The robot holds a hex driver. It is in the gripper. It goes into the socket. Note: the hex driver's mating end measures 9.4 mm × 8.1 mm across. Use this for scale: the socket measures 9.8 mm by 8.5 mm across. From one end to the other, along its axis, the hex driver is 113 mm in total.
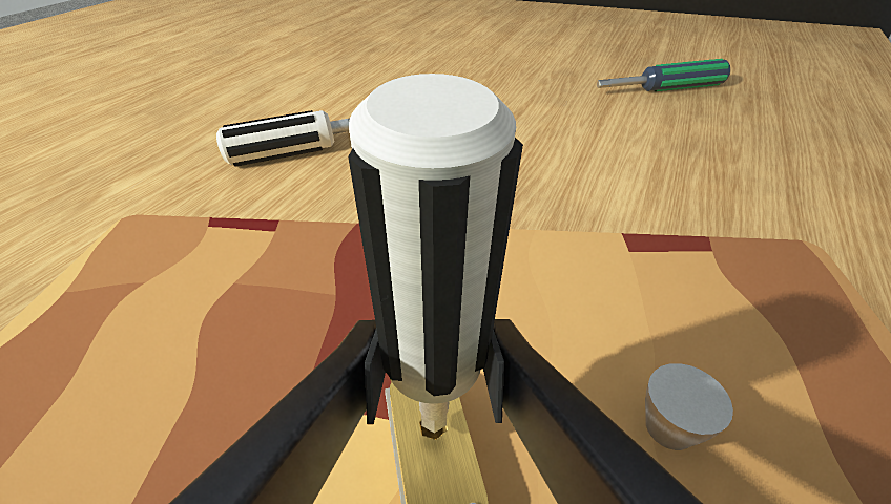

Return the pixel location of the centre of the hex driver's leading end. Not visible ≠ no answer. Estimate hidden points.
(434, 419)

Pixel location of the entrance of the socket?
(433, 425)

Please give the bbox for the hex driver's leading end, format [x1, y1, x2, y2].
[423, 408, 444, 430]

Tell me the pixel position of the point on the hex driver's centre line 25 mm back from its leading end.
(434, 383)

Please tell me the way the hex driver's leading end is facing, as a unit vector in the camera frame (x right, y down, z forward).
[-0.02, 0.70, 0.71]

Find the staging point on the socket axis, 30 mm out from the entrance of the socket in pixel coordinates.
(434, 377)

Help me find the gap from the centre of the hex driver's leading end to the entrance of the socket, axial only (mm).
7.4

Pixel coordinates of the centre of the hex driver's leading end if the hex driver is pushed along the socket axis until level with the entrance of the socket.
(433, 430)

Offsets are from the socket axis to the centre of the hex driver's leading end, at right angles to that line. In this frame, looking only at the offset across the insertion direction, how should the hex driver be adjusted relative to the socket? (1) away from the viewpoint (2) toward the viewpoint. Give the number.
1

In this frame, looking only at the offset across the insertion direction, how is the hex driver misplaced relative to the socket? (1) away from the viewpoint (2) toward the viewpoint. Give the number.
2

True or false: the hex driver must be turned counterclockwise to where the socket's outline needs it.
True

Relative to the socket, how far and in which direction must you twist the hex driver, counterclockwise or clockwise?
Twist it 12° counterclockwise.

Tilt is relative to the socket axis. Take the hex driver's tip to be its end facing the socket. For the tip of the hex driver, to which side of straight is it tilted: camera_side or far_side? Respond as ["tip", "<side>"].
["tip", "far_side"]

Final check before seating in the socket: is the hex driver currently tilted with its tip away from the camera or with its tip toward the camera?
It is tilted with its tip 4° away from the camera.

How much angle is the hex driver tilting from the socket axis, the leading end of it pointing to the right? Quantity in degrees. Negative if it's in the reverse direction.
1

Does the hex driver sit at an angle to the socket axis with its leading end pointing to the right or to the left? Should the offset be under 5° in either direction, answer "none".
none
